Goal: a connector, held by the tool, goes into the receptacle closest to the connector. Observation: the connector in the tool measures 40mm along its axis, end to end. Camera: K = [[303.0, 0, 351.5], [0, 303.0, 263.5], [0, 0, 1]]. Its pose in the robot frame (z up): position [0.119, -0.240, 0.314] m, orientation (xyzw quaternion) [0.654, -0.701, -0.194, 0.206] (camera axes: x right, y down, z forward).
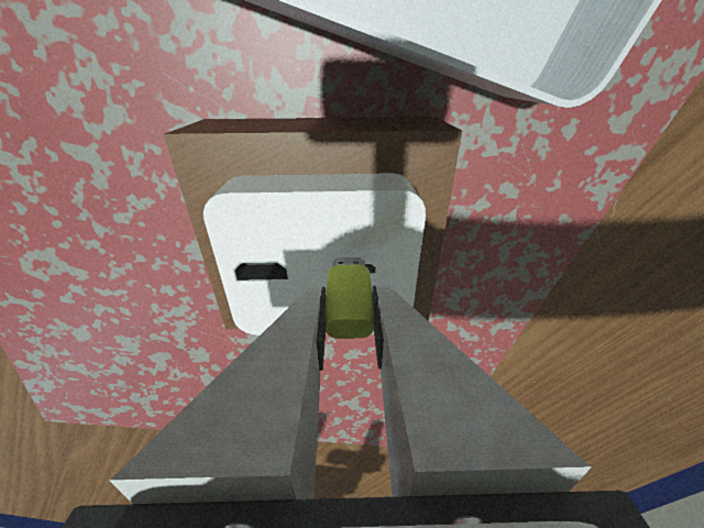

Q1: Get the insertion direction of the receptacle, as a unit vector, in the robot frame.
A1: [0.00, 0.00, -1.00]

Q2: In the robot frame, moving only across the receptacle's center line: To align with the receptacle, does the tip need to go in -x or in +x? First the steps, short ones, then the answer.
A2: Move right ≈ 4.7 mm, along [0.01, -1.00, 0.00]
Move away from the camera ≈ 7.3 mm, along [-1.00, -0.01, 0.00]
x: 4.7 × 0.01 + 7.3 × -1.0 = -7.3 mm
Answer: -x

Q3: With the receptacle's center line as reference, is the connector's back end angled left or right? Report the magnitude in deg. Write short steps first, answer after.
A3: Tip at (348, 261)
30 mm back along its center line: (349, 308)
If it were straight, that would be at (350, 308)
The difference has a component of 1.3 px left
At about 2.91 px/mm, that's 1.3 / 2.91 = 0.4 mm
Its back end leans asin(0.4 / 30) = 1° that way, so its tip points right
Answer: Left, 1 deg

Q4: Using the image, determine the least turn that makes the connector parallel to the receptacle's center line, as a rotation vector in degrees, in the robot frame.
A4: [1, 0, 0]

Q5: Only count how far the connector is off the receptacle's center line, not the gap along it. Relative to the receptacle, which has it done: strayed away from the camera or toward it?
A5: toward

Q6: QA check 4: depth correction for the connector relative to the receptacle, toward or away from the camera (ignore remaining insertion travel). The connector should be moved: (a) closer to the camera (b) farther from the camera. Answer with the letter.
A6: b

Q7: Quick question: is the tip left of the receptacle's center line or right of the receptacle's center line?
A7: Left

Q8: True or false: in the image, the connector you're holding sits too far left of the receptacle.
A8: True

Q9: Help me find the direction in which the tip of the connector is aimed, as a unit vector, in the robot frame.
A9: [0.00, -0.01, -1.00]

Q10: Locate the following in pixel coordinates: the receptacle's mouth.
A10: (359, 269)

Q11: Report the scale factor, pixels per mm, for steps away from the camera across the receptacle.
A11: 1.8

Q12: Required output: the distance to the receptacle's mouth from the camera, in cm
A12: 13.7 cm

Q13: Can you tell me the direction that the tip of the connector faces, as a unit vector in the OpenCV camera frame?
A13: [-0.02, -0.55, 0.84]

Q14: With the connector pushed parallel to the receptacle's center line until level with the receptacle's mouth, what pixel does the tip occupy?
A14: (348, 256)

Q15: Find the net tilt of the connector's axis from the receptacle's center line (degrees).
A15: 1 deg
